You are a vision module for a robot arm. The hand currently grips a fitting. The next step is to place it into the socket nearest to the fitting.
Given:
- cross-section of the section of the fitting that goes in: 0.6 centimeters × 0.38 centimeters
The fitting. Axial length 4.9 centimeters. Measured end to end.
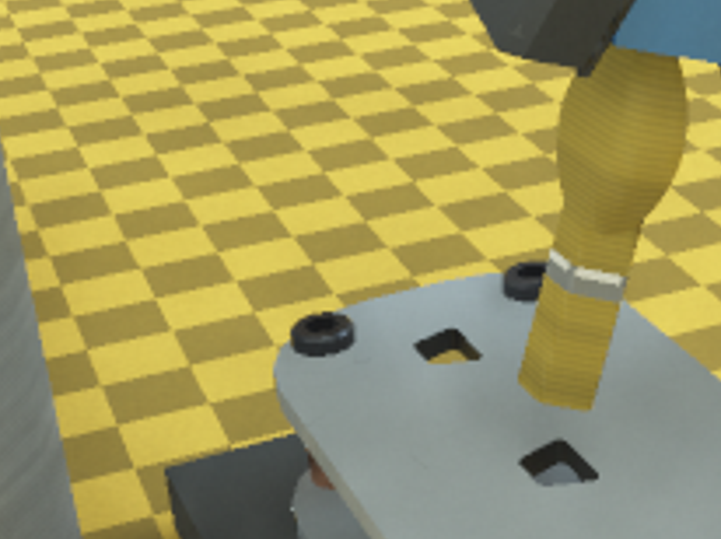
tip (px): (550, 393)
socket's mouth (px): (555, 465)
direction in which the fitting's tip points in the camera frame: [-0.25, 0.93, 0.28]
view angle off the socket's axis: 59.0°
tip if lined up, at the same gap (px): (550, 394)
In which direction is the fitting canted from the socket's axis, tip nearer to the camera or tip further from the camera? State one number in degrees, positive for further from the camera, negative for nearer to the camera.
-8.0
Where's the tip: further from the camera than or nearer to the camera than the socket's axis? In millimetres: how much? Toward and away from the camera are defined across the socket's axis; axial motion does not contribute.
0.1 mm further
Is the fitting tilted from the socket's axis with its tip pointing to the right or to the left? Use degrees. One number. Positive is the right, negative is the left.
-17.9
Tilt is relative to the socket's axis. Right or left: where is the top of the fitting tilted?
right
